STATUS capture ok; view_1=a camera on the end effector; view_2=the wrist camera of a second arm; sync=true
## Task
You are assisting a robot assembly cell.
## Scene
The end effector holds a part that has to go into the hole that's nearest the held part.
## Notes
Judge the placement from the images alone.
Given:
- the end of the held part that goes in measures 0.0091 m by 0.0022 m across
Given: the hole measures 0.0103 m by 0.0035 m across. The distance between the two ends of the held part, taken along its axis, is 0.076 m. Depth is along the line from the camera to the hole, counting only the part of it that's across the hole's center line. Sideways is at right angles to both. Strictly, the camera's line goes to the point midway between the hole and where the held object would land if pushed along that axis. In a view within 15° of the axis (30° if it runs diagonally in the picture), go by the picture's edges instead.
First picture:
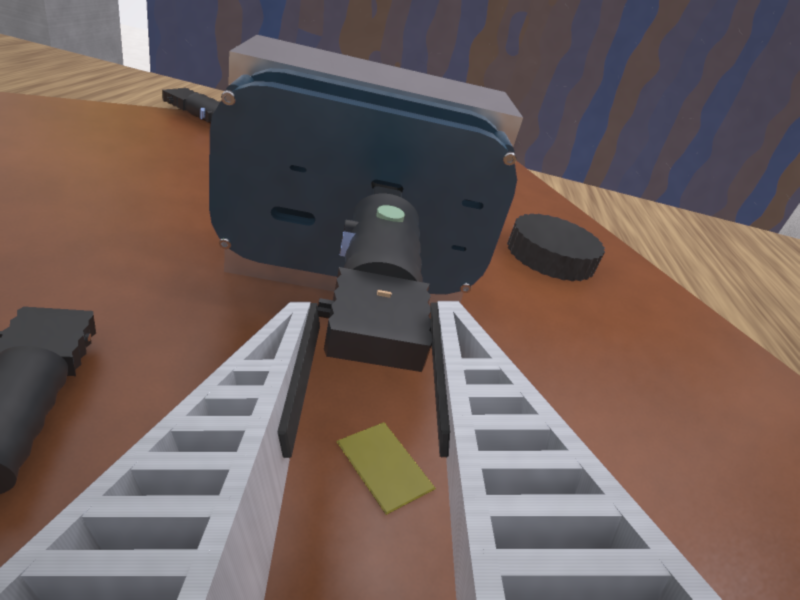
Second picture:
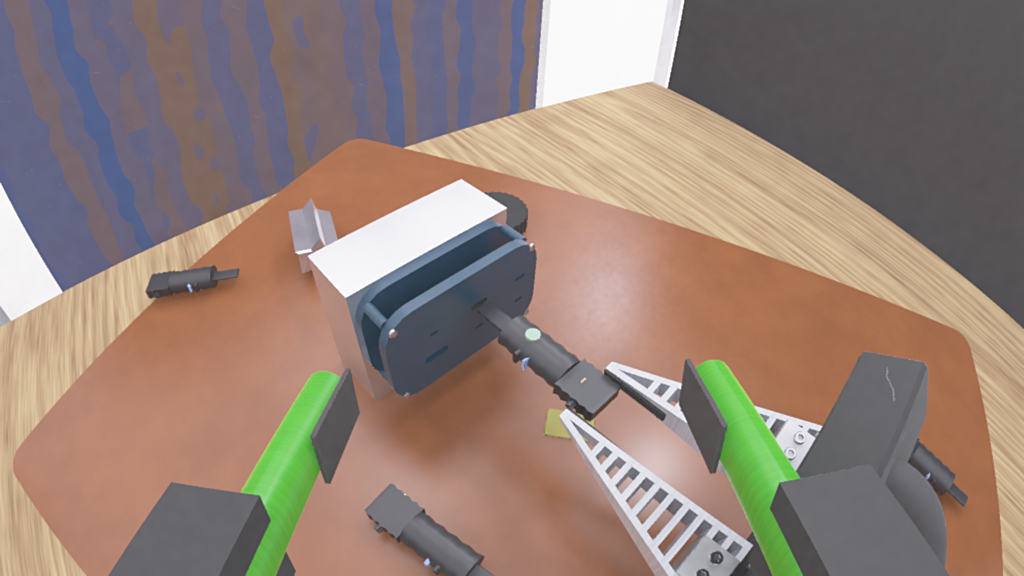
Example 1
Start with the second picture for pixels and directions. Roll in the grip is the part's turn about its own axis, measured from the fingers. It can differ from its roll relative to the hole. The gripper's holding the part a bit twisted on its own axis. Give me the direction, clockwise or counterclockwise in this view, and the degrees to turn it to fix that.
Counterclockwise, 13°
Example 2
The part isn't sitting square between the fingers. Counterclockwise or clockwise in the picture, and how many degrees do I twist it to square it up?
Counterclockwise, 13°
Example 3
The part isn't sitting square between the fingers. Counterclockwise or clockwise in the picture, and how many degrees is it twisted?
Clockwise, 13°
